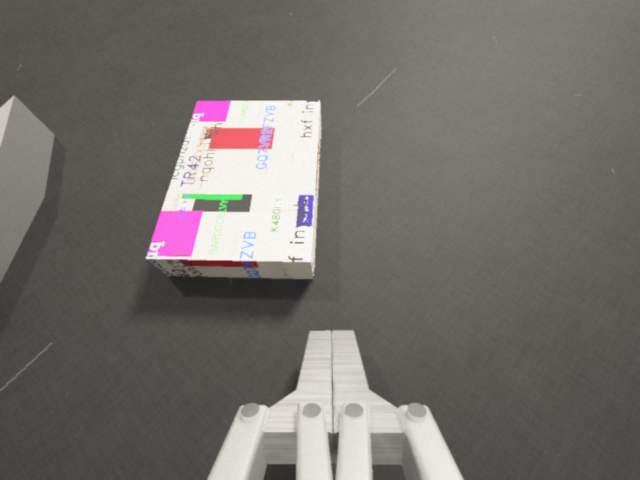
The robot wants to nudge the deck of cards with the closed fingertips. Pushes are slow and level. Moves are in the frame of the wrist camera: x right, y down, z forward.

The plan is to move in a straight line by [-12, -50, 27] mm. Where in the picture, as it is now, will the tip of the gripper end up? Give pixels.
[303, 214]

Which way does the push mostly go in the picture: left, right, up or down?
up

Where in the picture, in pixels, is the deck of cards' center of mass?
[249, 181]

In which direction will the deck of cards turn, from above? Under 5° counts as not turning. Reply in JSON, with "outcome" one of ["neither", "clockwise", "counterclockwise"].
{"outcome": "counterclockwise"}
